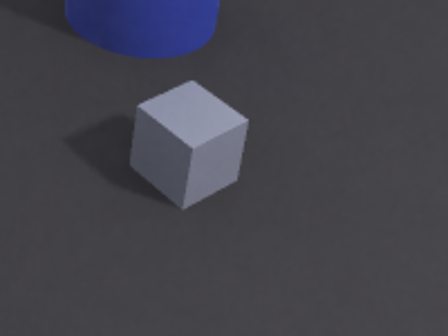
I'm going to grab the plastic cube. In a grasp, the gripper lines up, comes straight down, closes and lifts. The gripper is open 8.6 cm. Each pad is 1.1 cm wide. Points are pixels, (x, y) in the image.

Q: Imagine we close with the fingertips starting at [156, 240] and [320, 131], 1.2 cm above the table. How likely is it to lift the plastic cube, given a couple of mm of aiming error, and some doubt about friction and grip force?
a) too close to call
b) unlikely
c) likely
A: b
